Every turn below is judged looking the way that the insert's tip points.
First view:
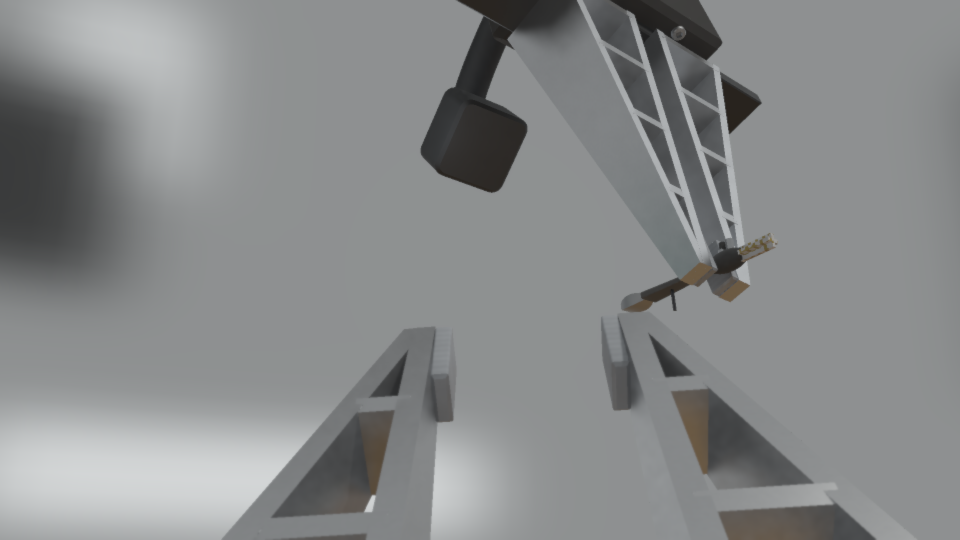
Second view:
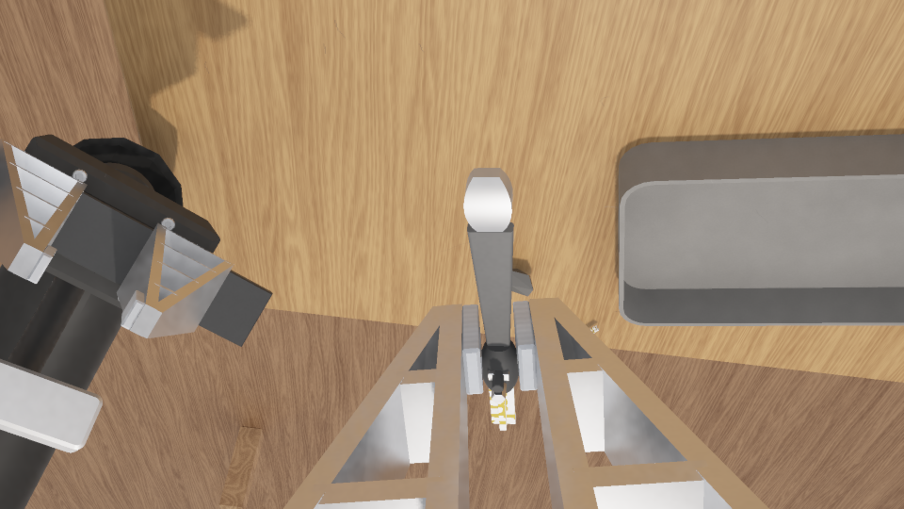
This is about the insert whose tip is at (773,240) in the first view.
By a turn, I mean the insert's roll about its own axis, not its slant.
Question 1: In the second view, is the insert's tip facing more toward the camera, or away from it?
away
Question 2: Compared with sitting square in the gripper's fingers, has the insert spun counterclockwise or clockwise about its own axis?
clockwise
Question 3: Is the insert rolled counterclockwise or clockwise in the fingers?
clockwise
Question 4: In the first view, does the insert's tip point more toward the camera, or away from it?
toward
